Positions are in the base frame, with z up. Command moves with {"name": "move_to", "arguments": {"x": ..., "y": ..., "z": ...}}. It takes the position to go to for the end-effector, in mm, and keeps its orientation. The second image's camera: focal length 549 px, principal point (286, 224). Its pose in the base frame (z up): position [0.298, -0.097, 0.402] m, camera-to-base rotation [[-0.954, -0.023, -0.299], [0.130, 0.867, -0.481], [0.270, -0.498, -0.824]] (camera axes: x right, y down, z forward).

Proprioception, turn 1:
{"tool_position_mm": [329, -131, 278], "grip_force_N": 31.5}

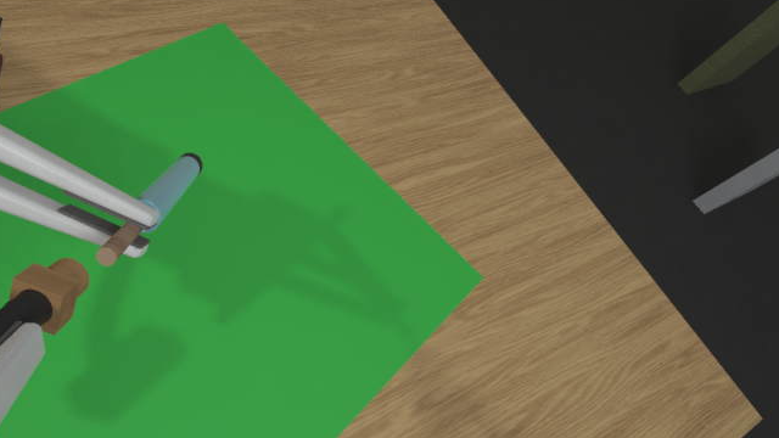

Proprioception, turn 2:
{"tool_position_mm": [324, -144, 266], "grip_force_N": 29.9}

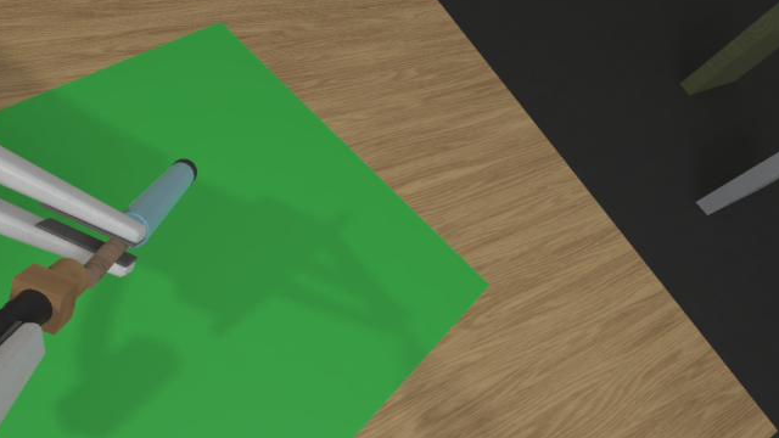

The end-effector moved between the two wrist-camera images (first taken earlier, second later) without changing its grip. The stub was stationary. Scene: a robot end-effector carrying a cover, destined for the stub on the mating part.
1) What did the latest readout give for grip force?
29.9 N
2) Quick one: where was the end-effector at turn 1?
[329, -131, 278]
